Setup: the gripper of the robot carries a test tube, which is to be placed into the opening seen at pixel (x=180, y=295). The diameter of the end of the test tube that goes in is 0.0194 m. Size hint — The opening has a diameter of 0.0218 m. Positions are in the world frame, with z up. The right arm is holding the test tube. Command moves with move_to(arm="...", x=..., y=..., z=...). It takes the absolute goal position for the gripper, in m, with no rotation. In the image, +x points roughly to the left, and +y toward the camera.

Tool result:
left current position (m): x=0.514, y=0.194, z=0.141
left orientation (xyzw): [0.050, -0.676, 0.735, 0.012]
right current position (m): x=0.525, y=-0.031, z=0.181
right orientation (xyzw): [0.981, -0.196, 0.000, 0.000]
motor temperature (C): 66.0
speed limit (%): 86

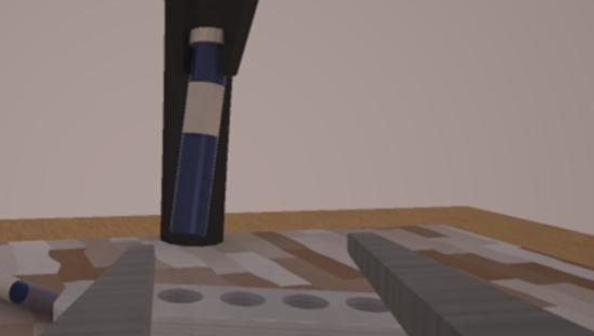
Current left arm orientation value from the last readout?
[0.050, -0.676, 0.735, 0.012]

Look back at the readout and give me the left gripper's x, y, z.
x=0.514, y=0.194, z=0.141

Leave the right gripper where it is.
move_to(arm="right", x=0.525, y=-0.031, z=0.181)
